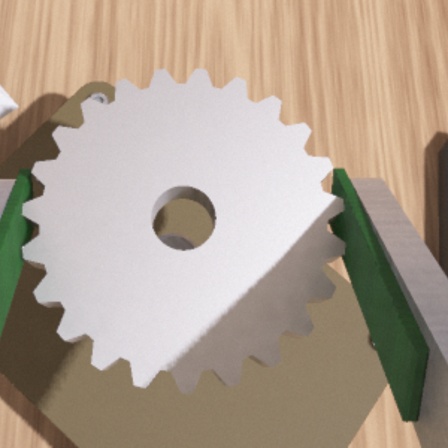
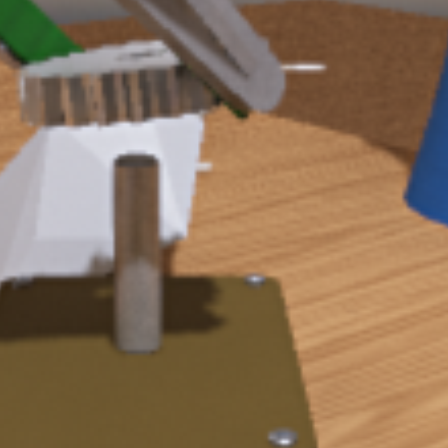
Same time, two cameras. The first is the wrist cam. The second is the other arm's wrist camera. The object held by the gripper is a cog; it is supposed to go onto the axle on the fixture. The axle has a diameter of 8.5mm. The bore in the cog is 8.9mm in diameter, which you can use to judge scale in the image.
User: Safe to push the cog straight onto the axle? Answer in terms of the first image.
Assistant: Not yet. Tilt the cog's back end 7° right and 4° toward the top of the picture, pivoting on its leading end. Shift the cog 2.5 mm toward the bottom of the picture. Then push it straight on.
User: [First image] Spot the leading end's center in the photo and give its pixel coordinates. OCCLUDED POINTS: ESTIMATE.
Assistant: [182, 228]
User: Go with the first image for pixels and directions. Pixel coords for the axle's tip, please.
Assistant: [175, 258]
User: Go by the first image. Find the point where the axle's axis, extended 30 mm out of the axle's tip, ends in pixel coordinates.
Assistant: [206, 208]
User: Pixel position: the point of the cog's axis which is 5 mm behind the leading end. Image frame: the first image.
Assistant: [183, 222]
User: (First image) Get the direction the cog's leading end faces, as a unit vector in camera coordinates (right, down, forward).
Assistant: [0.00, 0.36, 0.93]
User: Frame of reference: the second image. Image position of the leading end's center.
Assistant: [147, 102]
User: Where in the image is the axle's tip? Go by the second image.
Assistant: [136, 157]
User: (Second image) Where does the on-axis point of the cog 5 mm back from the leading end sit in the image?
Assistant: [143, 74]
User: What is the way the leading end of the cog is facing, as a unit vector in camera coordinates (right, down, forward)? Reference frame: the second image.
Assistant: [0.10, 0.96, 0.28]
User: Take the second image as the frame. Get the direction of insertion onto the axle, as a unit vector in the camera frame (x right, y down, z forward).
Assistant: [-0.03, 0.95, 0.32]
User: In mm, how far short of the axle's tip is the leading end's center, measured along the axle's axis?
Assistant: 9.5 mm
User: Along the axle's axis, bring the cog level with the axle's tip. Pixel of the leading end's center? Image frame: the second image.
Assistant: [147, 155]
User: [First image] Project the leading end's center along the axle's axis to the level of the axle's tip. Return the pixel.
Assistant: [174, 242]
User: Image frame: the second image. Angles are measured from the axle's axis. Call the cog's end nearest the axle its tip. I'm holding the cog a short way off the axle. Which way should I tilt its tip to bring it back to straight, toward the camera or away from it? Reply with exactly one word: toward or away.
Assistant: away
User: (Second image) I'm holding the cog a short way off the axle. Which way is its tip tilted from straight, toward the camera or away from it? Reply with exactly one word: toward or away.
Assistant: toward
